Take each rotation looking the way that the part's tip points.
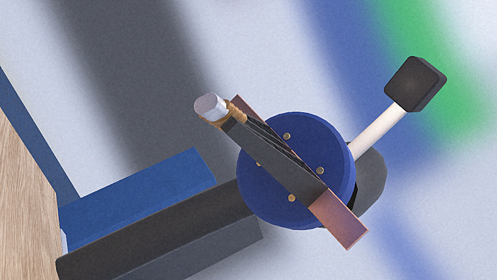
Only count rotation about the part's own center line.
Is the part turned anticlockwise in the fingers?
yes
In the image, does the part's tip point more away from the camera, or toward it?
toward
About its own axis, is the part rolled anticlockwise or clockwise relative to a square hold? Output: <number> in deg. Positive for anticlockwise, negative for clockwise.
+21
